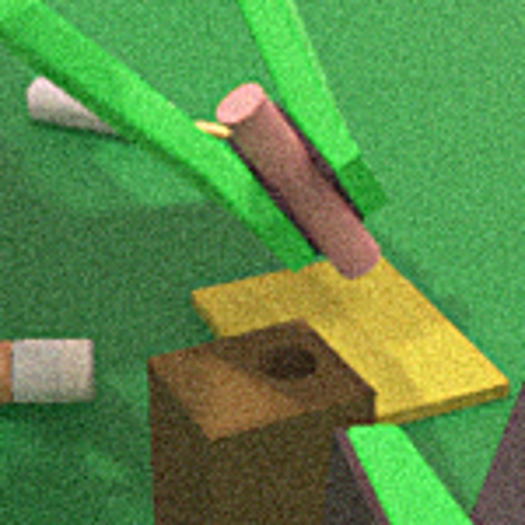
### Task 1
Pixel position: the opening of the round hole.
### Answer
(287,362)
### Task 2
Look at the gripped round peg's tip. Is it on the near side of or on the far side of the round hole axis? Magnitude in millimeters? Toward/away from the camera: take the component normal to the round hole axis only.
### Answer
9.1 mm to the far side
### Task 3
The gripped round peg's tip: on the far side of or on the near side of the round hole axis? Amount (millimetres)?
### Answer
9.1 mm to the far side
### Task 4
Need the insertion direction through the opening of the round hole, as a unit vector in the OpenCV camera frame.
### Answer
[0.03, 0.85, 0.53]
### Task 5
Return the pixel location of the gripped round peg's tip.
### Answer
(358,260)
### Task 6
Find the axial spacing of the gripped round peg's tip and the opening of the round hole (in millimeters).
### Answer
17.5
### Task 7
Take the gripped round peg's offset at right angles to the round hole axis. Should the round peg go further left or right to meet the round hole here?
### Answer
left
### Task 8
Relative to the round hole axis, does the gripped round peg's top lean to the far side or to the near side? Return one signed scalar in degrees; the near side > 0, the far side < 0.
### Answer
15
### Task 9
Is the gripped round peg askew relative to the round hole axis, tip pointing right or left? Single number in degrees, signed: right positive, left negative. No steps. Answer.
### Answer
30
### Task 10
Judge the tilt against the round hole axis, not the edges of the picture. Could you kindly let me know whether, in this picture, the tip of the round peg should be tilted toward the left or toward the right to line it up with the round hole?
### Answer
The tip should be tilted toward the left.
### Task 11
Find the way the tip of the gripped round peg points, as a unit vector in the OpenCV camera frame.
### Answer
[0.55, 0.60, 0.58]
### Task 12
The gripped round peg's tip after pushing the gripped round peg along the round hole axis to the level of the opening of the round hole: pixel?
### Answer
(355,338)
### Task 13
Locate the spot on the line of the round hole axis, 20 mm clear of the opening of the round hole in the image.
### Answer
(288,272)
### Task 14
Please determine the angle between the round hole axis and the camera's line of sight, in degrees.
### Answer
56
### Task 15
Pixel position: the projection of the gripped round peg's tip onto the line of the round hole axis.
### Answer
(288,283)
